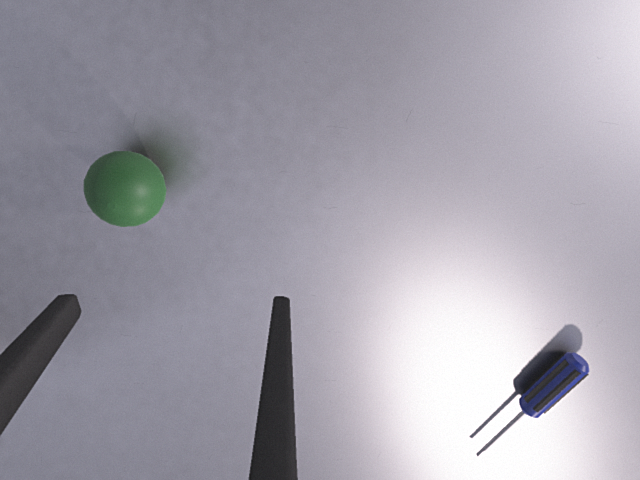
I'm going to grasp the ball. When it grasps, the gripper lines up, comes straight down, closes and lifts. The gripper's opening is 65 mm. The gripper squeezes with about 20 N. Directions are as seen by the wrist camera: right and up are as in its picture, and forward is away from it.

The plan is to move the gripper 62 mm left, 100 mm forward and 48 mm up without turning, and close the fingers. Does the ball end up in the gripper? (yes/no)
yes

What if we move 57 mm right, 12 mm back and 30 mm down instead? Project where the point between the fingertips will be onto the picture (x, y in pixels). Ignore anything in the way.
(347, 408)

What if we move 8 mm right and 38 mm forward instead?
(225, 291)

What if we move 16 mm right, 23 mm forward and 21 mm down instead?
(237, 349)

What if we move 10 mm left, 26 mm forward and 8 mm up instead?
(172, 275)
